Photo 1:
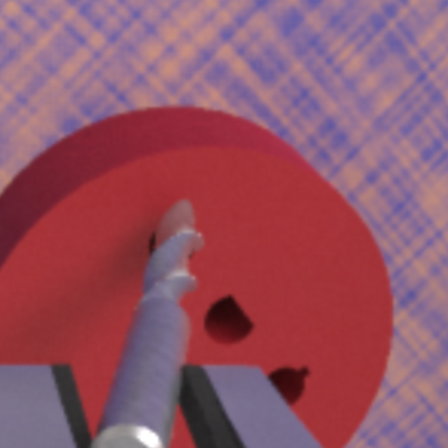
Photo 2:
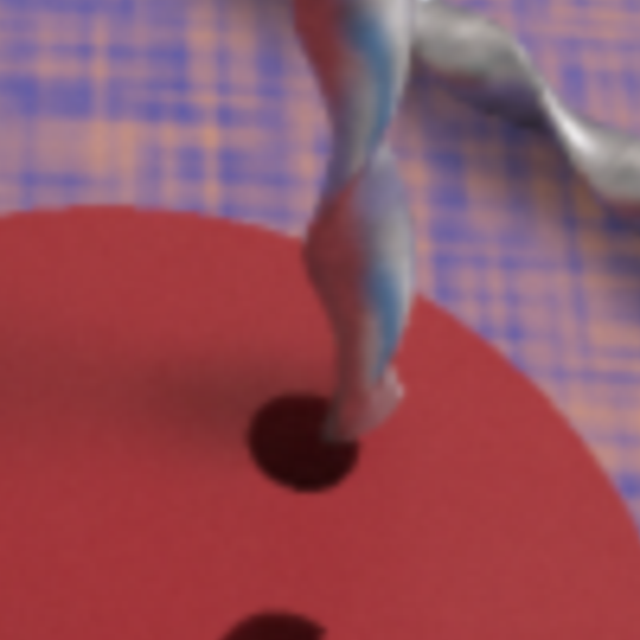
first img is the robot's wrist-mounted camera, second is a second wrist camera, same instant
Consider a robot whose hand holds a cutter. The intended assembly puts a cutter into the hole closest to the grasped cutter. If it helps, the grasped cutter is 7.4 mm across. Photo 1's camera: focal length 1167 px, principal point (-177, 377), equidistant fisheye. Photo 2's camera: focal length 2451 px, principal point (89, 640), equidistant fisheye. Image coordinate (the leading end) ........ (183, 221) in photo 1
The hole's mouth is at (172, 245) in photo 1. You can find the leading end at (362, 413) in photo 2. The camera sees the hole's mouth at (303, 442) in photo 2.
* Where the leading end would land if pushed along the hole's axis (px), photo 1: (182, 219)
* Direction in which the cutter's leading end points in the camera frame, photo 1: [0.35, -0.41, 0.85]
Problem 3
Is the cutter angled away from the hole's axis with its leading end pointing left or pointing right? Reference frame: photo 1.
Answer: Right
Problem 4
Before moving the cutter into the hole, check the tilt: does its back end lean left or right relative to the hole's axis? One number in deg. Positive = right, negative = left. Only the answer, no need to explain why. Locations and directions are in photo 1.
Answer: -20
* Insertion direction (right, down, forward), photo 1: [0.01, -0.50, 0.86]
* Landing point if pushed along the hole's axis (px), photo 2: (360, 419)
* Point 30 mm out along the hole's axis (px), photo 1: (228, 338)
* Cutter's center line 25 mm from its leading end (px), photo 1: (171, 275)
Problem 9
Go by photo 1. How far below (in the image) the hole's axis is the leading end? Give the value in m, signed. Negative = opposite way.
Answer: -0.0043
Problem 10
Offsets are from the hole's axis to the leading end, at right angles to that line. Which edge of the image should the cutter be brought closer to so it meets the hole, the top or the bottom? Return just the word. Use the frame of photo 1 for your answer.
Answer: bottom
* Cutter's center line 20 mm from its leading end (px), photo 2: (356, 173)
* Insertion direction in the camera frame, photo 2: [-0.07, 0.43, 0.90]
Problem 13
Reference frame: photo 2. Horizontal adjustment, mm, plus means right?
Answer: -3.2 mm
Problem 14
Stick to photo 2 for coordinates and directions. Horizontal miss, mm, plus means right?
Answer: 3.2 mm
